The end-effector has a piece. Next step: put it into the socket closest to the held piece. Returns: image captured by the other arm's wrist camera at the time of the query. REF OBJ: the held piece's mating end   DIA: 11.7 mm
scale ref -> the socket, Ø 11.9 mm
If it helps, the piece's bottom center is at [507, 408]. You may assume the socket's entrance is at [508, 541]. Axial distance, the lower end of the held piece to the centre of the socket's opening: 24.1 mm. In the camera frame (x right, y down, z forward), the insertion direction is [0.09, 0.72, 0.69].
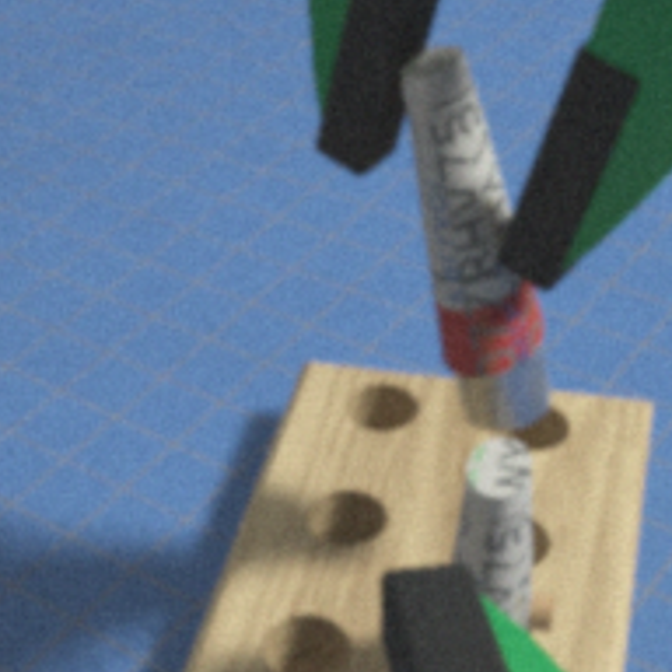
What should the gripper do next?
Swing the piece's top 14 deg to the right and 8 deg nearer to the camera, pivoting on its bottom. Shift the piece 0.18 cm to the right and 0.06 cm nearer to the camera. Then slide it straight in.

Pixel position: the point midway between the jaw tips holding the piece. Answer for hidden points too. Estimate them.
[443, 205]

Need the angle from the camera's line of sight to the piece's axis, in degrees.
59 deg

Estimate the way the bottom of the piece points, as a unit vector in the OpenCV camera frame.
[0.30, 0.80, 0.51]

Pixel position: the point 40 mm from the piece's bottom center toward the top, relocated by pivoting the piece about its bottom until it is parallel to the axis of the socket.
[531, 136]

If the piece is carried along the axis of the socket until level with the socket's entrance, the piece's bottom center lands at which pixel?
[495, 536]
